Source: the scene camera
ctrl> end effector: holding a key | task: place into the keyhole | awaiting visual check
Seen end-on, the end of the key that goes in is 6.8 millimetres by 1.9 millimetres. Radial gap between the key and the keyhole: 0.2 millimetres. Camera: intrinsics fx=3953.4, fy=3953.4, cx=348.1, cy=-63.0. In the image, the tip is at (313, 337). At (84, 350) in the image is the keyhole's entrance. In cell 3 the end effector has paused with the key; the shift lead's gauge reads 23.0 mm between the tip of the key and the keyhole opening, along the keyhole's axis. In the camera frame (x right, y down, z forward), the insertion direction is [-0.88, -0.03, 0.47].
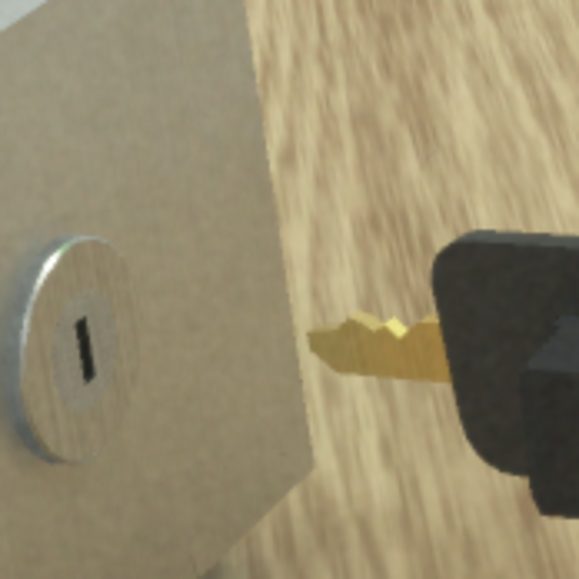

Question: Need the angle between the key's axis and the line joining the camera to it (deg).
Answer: 52°
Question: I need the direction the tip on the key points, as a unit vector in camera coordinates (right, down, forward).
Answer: [-0.79, 0.00, 0.62]
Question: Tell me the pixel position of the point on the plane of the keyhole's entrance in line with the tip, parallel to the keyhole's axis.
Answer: (125, 321)
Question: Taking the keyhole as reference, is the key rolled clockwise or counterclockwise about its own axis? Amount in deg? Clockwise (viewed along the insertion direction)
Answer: 0°
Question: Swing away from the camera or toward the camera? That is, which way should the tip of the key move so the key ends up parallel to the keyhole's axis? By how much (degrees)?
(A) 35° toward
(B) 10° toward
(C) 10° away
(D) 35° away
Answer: B
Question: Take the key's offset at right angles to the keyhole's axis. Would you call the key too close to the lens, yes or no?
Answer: No
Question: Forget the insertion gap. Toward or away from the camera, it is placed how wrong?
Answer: Too far away from the camera
